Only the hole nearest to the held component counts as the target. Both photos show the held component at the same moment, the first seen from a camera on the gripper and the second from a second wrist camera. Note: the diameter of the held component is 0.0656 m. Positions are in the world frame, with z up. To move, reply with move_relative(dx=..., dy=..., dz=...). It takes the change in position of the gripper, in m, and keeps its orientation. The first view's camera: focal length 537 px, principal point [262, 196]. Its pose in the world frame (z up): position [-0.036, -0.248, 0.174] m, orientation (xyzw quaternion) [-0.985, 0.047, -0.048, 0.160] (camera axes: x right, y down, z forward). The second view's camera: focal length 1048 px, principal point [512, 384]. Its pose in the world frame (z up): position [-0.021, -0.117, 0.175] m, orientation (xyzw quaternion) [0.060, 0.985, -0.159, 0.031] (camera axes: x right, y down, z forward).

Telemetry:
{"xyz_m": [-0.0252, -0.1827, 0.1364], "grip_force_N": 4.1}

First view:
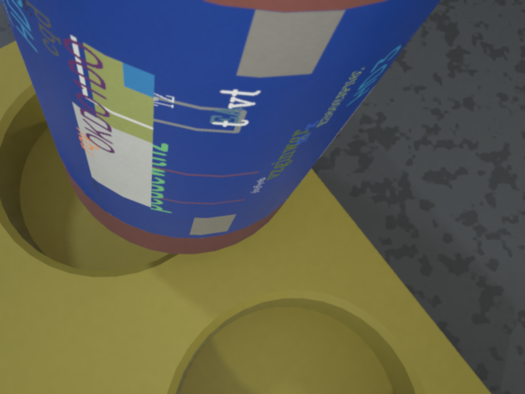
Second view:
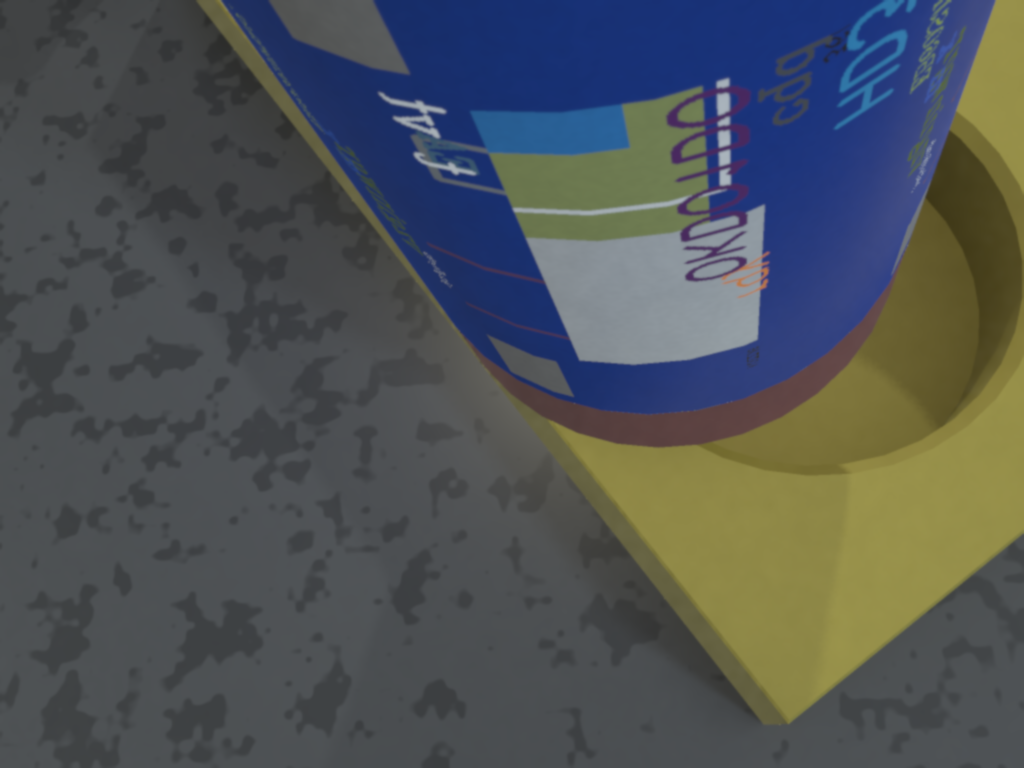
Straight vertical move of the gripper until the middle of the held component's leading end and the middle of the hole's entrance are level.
move_relative(dx=0.0000, dy=0.0000, dz=-0.0103)

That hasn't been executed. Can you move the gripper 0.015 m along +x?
move_relative(dx=0.0150, dy=0.0000, dz=0.0000)

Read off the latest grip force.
4.1 N
